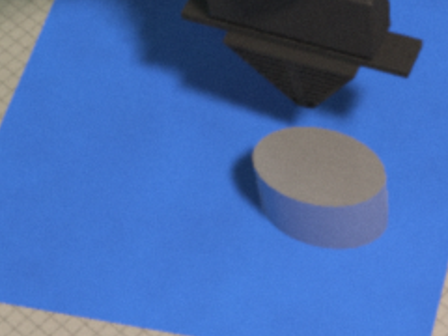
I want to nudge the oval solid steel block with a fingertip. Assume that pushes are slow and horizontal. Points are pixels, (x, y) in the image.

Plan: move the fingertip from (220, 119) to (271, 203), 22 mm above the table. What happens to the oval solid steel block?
It slides, and turns counterclockwise by about 40° (seen from above).
